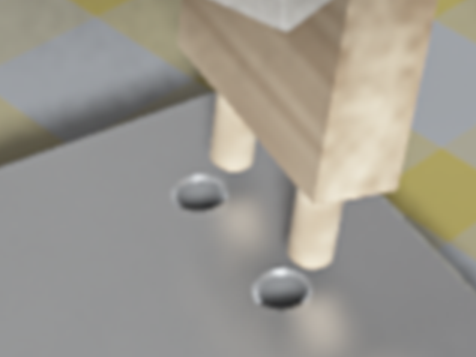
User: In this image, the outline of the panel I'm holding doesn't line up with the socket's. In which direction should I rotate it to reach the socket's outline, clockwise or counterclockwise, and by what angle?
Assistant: Counterclockwise, 2°.
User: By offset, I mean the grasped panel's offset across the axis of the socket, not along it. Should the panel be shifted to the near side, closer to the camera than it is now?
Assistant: Yes
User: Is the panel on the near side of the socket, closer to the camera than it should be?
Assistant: No
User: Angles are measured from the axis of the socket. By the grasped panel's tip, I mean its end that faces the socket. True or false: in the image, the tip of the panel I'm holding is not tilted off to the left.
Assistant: False
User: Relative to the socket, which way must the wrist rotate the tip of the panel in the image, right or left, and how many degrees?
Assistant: Right, 10 degrees
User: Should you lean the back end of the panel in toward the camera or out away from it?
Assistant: toward
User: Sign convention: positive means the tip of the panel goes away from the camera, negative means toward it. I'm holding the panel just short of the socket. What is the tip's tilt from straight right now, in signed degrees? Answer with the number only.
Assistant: -5
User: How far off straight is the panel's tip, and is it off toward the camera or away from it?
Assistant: 5°, toward the camera
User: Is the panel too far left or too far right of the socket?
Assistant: right
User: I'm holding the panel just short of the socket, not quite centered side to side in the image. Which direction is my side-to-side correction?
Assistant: Leftward.
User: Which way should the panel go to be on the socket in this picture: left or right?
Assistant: left
